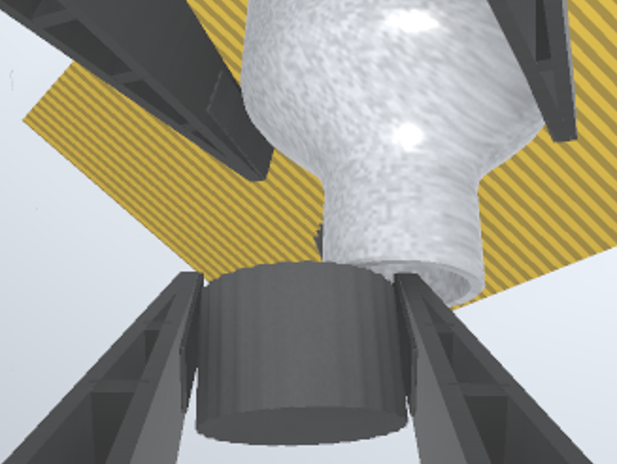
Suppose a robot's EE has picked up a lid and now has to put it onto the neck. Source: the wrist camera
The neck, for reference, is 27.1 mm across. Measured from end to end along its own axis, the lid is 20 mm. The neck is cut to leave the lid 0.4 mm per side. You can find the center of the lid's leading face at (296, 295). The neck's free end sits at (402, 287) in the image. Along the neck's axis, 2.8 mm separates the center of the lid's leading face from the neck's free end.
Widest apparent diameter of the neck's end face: 157 px
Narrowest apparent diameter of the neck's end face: 51 px
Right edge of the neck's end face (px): (481, 290)
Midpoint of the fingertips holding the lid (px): (298, 300)
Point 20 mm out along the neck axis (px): (406, 415)
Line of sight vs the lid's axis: 72 deg
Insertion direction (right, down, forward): [0.06, -0.83, 0.55]
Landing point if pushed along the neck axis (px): (297, 278)
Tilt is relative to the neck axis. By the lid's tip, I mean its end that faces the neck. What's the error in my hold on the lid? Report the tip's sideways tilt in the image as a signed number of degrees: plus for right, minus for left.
-5°
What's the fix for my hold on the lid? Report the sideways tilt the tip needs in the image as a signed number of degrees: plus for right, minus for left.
5°
